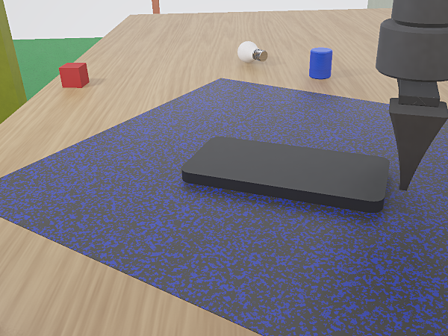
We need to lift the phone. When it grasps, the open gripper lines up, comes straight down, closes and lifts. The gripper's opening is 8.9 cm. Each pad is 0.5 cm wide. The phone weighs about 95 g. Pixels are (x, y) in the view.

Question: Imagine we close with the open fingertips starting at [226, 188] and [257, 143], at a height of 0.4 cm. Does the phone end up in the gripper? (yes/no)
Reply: yes
